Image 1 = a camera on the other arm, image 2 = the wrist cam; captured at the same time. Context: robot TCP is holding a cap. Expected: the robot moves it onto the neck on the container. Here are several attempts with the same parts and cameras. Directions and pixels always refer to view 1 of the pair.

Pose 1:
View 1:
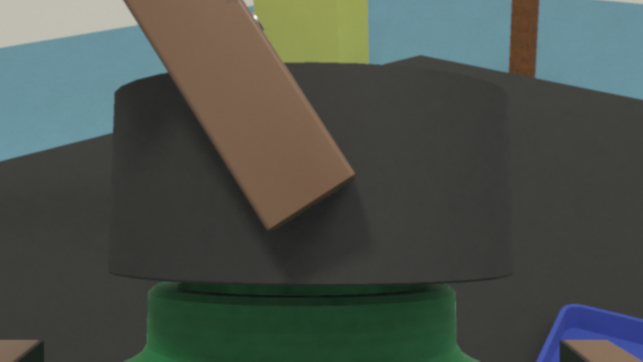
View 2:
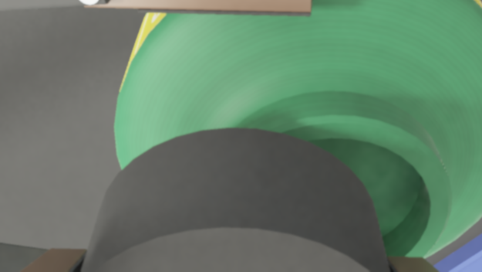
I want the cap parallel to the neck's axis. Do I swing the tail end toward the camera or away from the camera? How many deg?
0 deg
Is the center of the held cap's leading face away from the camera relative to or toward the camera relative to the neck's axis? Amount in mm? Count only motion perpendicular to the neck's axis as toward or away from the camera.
toward, 20.0 mm
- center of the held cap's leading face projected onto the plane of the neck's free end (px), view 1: (310, 293)
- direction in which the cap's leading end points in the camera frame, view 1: [0.00, 0.99, -0.13]
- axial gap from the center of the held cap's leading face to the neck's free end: 3.7 mm

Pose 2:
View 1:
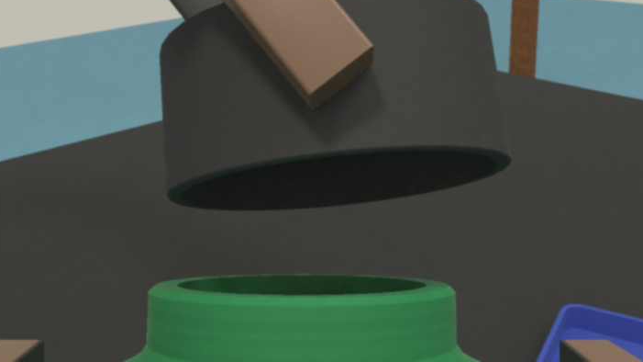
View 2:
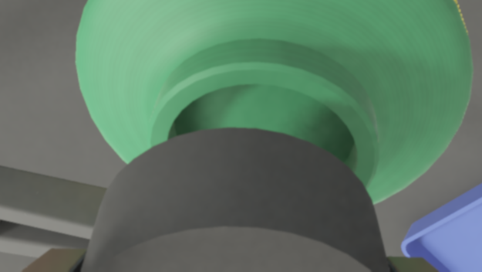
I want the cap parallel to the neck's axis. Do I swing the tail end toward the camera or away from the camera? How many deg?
toward, 5 deg
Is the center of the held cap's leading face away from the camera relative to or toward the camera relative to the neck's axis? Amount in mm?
toward, 3.7 mm
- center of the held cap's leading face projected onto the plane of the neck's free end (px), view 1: (338, 285)
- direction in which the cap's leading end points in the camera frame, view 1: [0.09, 0.97, -0.23]
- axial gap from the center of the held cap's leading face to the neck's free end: 17.5 mm

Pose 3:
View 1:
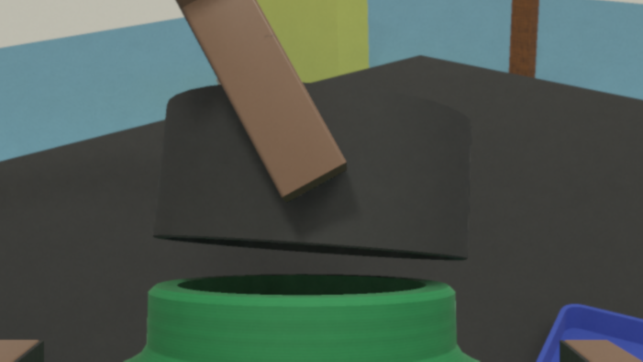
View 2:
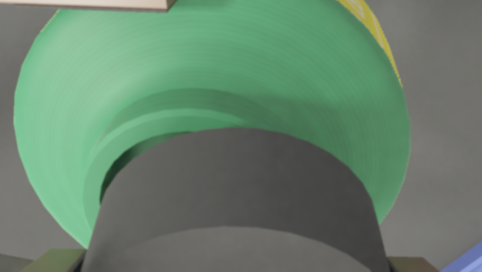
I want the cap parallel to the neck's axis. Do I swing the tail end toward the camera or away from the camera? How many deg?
toward, 3 deg
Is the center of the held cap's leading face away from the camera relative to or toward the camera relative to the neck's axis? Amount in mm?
away, 9.7 mm
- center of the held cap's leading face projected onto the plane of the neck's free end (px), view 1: (309, 279)
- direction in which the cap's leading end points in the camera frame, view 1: [-0.07, 0.98, -0.19]
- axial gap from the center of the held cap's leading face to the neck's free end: 5.8 mm

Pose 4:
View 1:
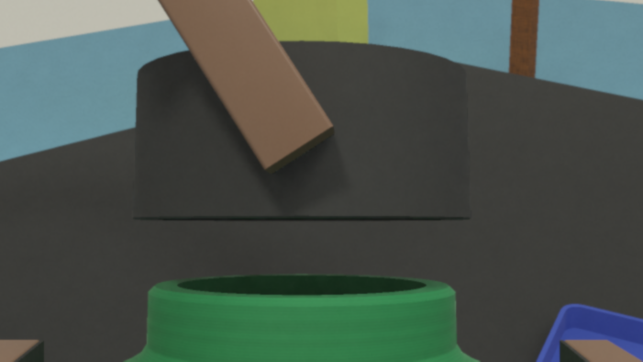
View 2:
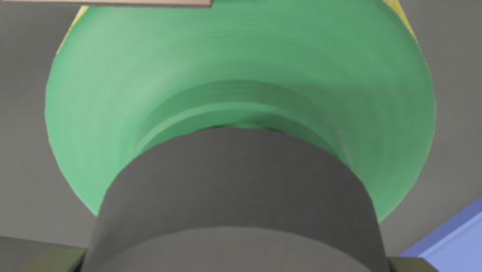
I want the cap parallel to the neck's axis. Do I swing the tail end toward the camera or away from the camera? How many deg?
0 deg
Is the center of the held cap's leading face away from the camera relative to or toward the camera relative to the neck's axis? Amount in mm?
0.0 mm
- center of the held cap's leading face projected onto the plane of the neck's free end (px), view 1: (301, 283)
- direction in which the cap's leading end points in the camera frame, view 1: [0.00, 0.99, -0.13]
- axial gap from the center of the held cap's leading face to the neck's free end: 11.5 mm

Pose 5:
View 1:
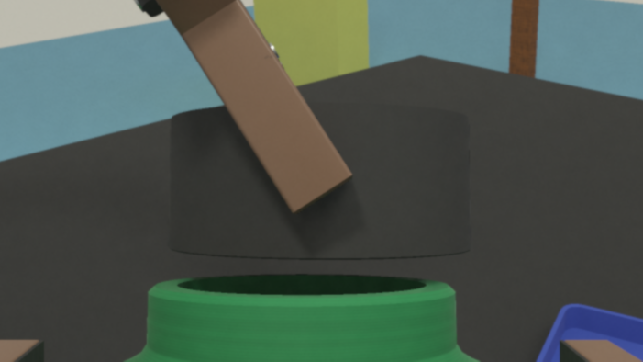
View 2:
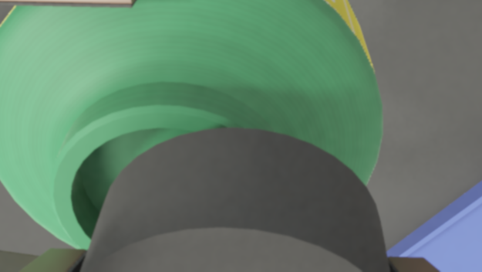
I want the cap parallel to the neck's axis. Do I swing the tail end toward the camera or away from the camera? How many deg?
away, 2 deg
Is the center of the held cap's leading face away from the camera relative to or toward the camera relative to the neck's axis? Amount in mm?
away, 15.6 mm
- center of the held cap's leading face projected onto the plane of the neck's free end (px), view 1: (319, 277)
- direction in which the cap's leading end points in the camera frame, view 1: [0.00, 1.00, -0.09]
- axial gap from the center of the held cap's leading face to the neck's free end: 6.1 mm
